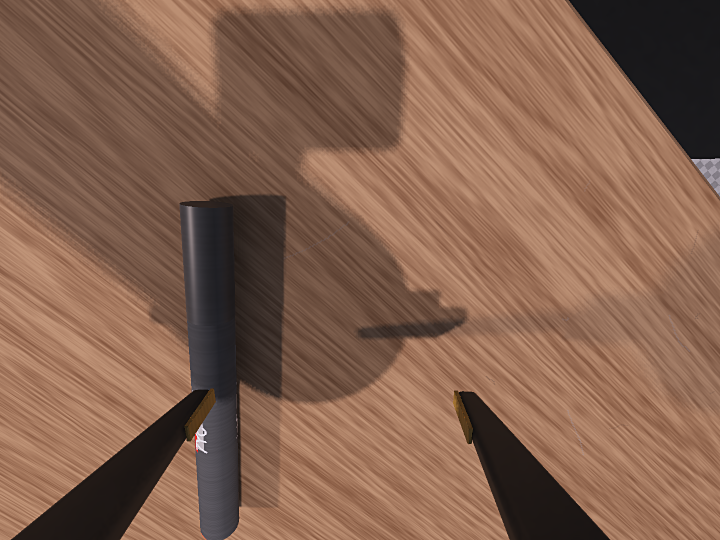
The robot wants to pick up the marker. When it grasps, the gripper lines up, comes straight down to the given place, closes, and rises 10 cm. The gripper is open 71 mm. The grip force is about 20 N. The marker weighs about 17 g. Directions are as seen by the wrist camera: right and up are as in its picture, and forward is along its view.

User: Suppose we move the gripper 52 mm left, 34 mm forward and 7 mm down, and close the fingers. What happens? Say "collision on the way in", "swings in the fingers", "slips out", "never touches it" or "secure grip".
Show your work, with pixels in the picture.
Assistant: Open fingertips: (118, 382) and (297, 383)
Their height above the table: 5 mm
Way in: clear.
The fingers overlap it by 11 mm from their tips.
Width at the pads: 15 mm
Once gripped, the pads press on it about 5° from head-on.
Weight: about 17 g
Center of mass: (214, 386), 0 mm horizontally from the middle of where it's gripped
The pads can hold that.
Answer: secure grip

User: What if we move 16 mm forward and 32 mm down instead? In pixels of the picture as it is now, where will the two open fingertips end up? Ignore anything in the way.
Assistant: (235, 472) and (442, 475)

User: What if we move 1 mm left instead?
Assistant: (211, 394) and (449, 396)

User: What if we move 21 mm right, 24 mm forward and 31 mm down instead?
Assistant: (298, 456) and (492, 458)

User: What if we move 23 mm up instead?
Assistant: (215, 318) and (453, 318)

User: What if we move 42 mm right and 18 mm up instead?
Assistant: (354, 334) and (594, 335)
